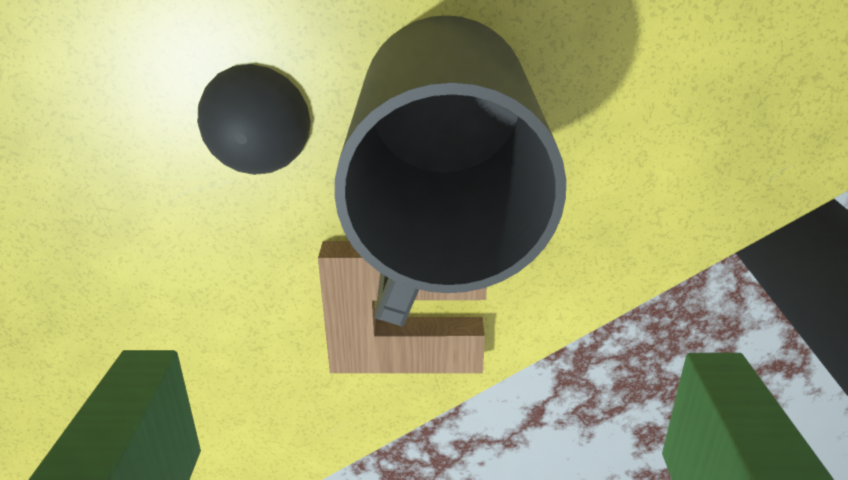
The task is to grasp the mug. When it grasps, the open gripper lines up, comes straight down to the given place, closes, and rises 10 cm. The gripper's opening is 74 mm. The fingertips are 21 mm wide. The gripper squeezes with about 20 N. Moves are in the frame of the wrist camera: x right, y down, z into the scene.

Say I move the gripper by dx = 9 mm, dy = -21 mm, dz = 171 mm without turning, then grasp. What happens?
It's held firmly, and lifts cleanly.

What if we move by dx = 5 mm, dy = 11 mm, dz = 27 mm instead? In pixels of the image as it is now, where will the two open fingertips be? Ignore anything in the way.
[264, 424] and [644, 427]
